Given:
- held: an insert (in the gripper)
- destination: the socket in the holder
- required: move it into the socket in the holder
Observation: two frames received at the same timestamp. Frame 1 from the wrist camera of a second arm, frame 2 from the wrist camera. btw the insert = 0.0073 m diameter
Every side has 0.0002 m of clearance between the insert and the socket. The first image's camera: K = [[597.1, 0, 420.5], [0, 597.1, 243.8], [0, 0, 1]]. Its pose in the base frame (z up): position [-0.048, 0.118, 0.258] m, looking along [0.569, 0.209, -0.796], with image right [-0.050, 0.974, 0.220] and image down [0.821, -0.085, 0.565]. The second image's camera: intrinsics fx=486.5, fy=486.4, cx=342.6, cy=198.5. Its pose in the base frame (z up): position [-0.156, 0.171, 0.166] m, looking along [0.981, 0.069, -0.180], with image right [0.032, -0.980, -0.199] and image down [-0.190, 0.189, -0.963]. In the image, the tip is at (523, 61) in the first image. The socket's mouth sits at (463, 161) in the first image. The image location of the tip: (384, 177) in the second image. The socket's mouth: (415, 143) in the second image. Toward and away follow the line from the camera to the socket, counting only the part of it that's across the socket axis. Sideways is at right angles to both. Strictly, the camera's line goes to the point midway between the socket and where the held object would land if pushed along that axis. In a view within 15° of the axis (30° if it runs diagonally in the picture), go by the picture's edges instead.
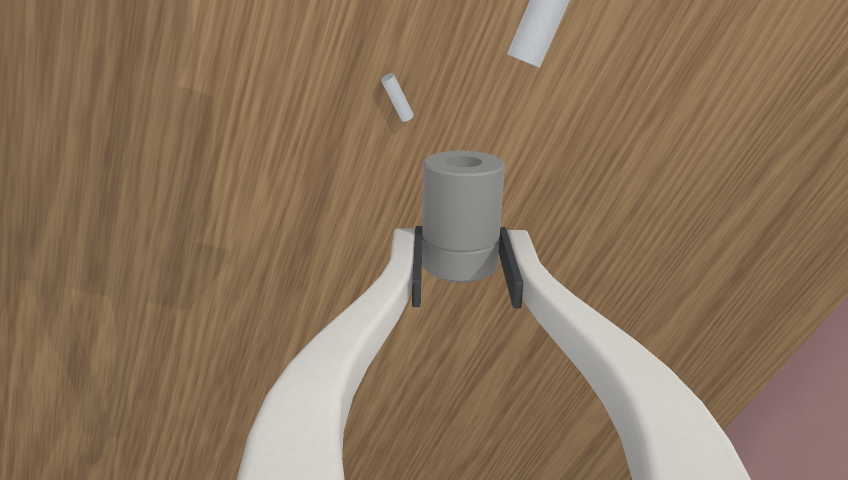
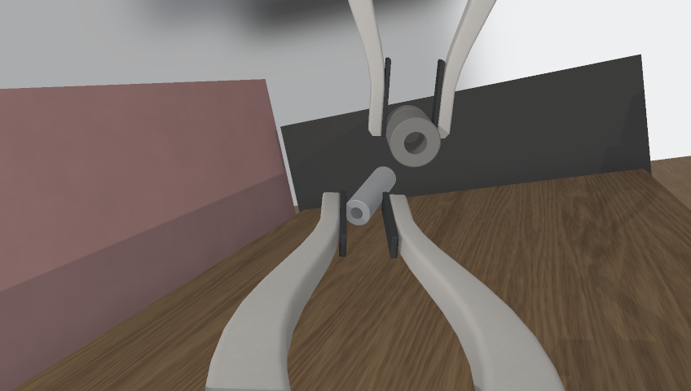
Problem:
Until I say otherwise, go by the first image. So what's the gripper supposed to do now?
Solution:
Swing the insert's tail end 20° left and 8° towards the camera, pivoting on its tip. Shift the insert 11.0 mm left and 7.5 mm towards the camera. Then push it straight in.
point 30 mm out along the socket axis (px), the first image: (470, 9)
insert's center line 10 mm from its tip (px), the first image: (544, 12)
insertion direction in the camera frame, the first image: [-0.01, 0.91, 0.42]
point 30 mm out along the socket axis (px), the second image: (430, 169)
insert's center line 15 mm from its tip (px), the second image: (368, 197)
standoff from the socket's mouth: 19.8 mm
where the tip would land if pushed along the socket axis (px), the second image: (379, 159)
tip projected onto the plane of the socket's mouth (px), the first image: (515, 153)
